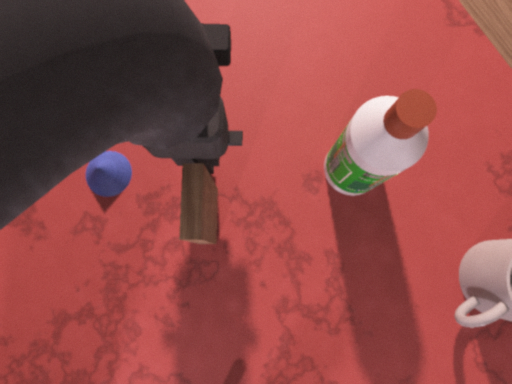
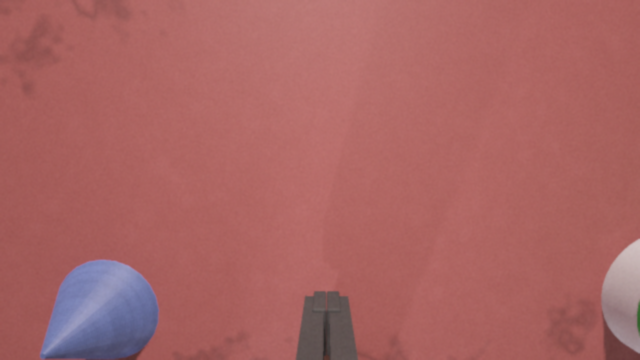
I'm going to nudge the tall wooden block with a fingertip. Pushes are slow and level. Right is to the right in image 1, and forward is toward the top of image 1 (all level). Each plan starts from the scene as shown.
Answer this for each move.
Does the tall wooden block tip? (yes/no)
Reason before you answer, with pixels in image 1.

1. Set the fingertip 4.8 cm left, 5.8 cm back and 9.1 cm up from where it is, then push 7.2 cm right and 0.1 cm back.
Center of mass: [201, 209]
Path: [135, 208] to [218, 209]
The push is 10.3 cm up, and the edge of the base is 0.9 cm past the center of mass.
Tipping takes table friction over about 0.1, and most tables have more.
Answer: yes

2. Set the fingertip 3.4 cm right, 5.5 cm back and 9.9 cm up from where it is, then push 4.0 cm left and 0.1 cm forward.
Center of mass: [201, 209]
Path: [229, 203] to [181, 202]
The push is 11.0 cm up, and the edge of the base is 0.9 cm past the center of mass.
Tipping takes table friction over about 0.1, and most tables have more.
Answer: yes
